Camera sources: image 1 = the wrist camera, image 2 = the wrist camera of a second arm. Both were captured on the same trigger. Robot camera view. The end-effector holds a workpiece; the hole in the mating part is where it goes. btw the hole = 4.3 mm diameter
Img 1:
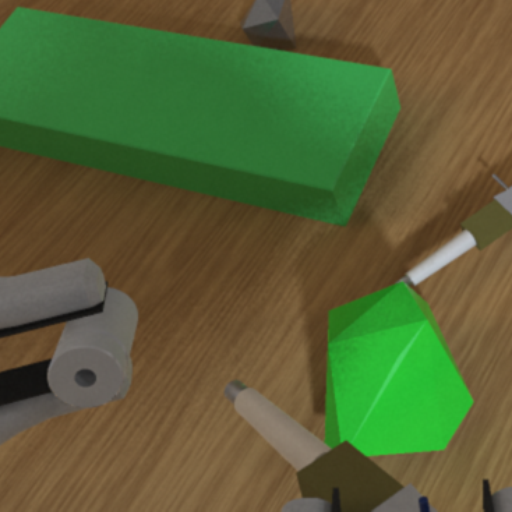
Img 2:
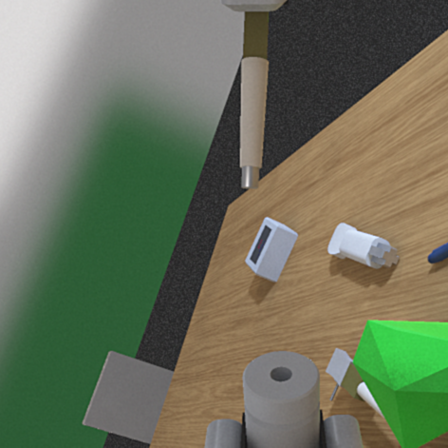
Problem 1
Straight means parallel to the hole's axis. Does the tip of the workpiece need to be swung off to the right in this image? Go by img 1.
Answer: Yes.
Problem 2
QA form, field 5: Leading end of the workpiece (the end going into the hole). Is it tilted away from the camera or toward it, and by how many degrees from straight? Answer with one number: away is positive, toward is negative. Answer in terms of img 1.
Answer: 9°
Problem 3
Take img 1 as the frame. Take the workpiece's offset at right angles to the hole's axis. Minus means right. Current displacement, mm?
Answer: -27.1 mm
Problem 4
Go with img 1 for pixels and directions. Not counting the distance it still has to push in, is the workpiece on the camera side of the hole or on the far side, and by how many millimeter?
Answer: On the camera side, 17.9 mm.
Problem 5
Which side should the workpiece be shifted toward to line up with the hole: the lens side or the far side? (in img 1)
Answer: the far side
